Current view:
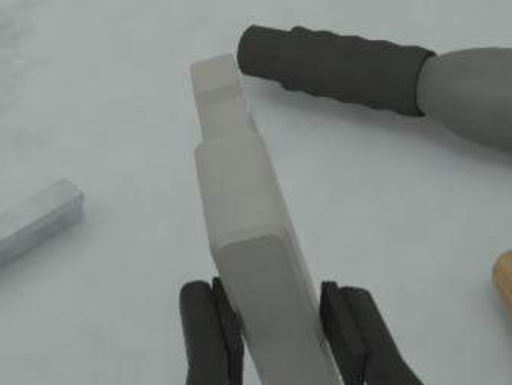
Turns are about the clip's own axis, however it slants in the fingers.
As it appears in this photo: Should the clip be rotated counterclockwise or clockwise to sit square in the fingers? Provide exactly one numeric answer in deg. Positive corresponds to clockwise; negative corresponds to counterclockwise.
20
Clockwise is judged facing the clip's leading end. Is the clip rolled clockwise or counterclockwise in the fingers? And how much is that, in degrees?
Clockwise, 20 deg
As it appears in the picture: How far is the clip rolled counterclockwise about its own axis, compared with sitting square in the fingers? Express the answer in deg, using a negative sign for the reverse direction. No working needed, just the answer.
20
